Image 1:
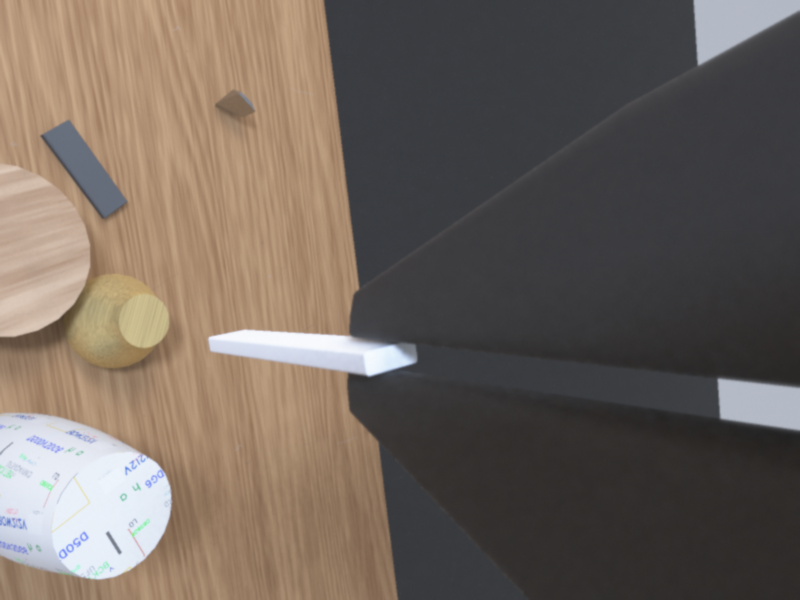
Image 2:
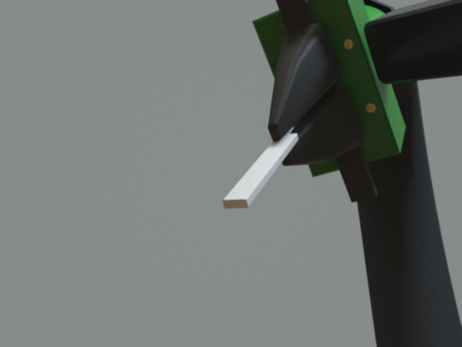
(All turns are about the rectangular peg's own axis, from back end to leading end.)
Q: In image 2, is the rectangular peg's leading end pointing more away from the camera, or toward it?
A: Toward
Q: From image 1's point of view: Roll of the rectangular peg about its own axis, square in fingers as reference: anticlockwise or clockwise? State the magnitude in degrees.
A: Anticlockwise, 11.7°
